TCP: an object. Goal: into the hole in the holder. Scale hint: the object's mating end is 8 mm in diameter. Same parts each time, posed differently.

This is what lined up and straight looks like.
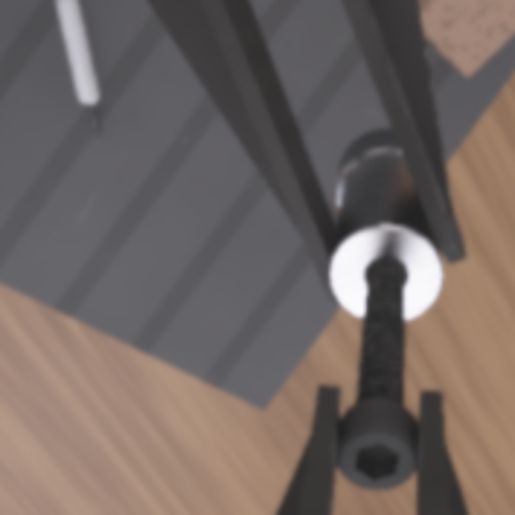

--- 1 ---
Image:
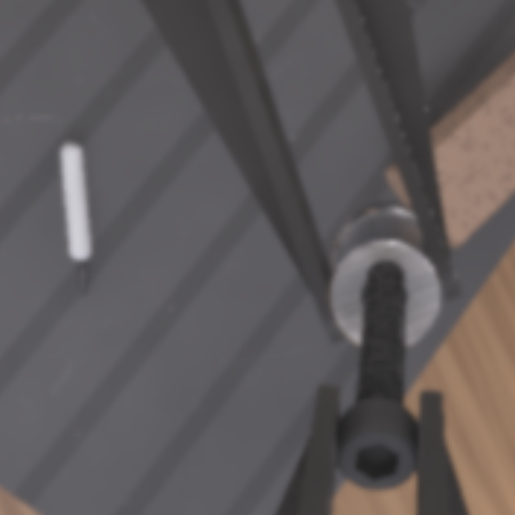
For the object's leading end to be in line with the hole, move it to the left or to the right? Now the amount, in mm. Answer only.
left, 0.3 mm

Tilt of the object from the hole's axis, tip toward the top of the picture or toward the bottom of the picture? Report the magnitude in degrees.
up, 20°

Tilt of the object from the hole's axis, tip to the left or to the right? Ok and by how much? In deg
right, 1°

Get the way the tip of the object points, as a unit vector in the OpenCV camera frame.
[0.03, -0.35, 0.94]

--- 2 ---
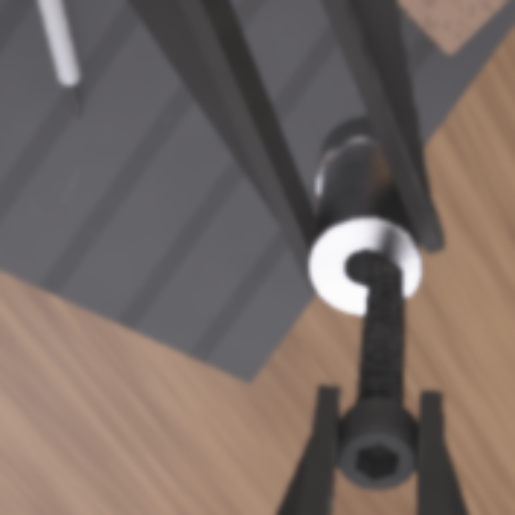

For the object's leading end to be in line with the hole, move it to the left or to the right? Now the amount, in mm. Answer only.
left, 4.1 mm

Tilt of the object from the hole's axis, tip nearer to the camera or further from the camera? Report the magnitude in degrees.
further, 2°

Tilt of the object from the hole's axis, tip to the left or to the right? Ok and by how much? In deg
right, 1°

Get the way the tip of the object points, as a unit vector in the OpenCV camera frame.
[0.03, -0.35, 0.94]

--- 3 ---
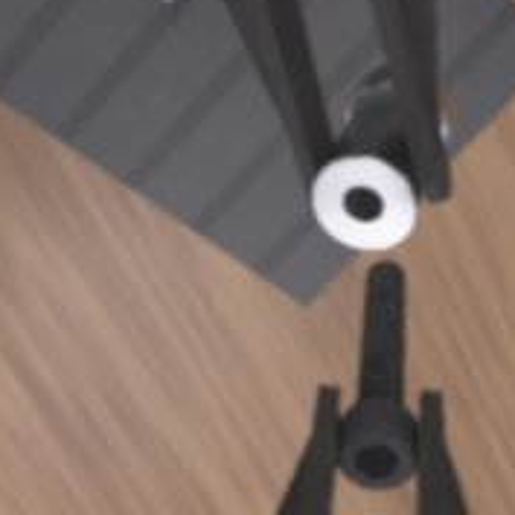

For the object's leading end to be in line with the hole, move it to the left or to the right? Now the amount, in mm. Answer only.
left, 9.4 mm

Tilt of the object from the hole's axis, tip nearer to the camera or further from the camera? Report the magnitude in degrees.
further, 8°

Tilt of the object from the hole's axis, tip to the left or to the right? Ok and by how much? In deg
left, 9°

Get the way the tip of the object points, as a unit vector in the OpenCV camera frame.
[0.03, -0.35, 0.94]

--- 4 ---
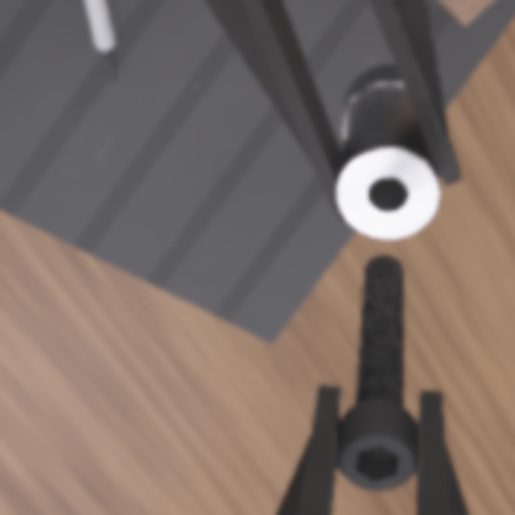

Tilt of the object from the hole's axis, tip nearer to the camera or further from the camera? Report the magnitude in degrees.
0°

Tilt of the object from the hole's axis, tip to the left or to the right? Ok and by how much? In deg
left, 1°

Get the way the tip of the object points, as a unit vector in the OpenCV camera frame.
[0.02, -0.38, 0.93]

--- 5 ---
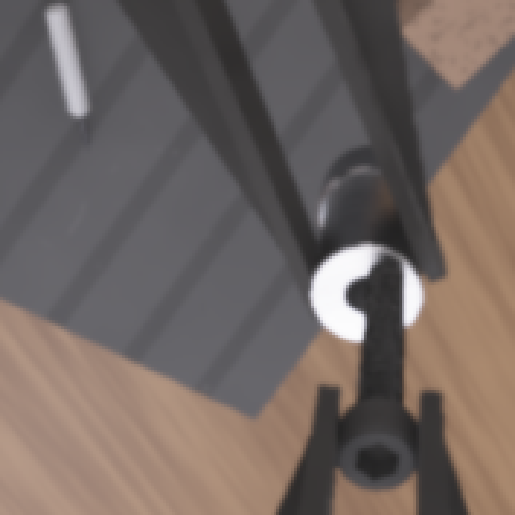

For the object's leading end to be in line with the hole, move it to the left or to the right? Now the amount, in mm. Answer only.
left, 3.5 mm

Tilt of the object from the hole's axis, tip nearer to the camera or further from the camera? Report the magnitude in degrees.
0°

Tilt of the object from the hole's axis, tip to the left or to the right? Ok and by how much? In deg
0°

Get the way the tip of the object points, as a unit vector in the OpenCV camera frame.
[0.03, -0.35, 0.94]

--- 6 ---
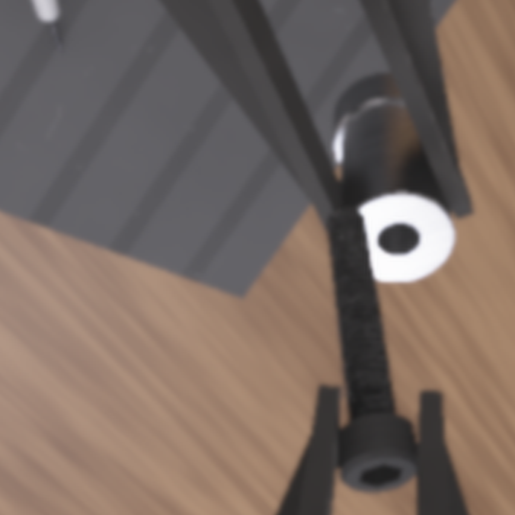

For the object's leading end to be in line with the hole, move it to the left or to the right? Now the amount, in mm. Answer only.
right, 9.7 mm

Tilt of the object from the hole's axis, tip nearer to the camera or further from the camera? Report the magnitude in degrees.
nearer, 11°

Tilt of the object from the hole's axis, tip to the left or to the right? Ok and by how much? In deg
left, 4°

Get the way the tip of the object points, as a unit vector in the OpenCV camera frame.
[-0.13, -0.65, 0.75]
